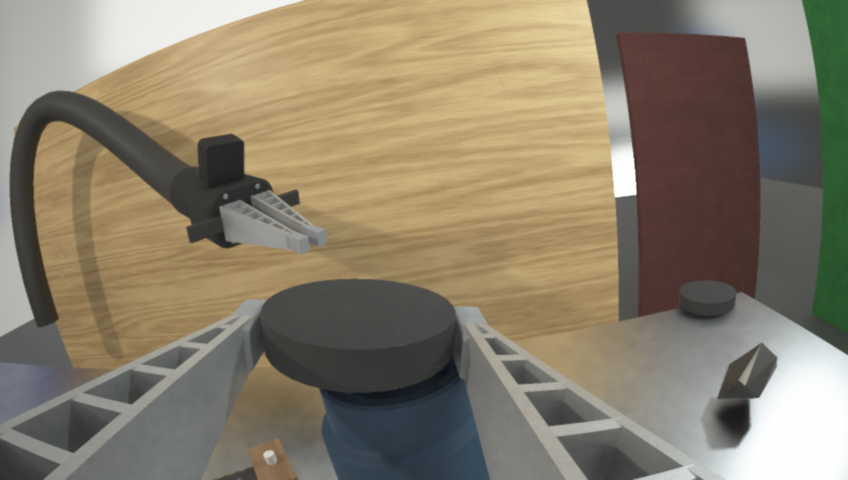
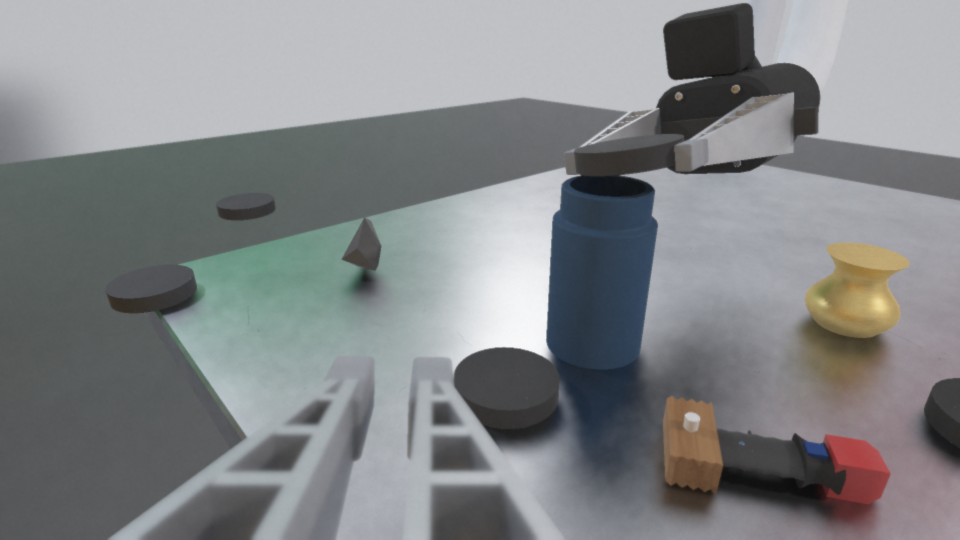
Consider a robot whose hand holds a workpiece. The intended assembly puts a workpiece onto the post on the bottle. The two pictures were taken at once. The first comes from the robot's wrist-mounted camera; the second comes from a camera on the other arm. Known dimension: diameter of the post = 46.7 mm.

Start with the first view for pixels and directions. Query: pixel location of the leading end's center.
(358, 343)
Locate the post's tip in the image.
(392, 362)
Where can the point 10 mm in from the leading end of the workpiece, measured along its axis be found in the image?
(358, 309)
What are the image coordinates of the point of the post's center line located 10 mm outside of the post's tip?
(386, 333)
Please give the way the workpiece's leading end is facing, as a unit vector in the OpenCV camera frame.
[-0.05, 0.98, 0.19]
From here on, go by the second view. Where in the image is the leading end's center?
(629, 165)
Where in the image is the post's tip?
(607, 185)
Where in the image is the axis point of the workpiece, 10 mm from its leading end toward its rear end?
(627, 145)
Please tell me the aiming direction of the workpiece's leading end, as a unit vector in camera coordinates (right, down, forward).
[0.16, 0.94, 0.29]
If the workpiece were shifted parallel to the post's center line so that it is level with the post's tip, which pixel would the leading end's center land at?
(626, 186)
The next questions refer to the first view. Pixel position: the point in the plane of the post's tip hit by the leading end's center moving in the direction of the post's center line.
(366, 375)
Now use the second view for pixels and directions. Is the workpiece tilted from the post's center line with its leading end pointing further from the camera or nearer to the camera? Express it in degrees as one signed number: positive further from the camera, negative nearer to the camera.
-5.0
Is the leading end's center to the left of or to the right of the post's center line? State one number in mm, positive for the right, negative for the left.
+9.4
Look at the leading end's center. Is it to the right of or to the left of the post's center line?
right
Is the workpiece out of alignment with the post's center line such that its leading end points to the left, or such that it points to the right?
right
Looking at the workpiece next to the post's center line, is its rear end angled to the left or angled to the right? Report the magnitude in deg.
left, 10.5 degrees
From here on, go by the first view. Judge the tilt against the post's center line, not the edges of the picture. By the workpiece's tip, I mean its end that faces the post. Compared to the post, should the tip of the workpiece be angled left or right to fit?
Right.
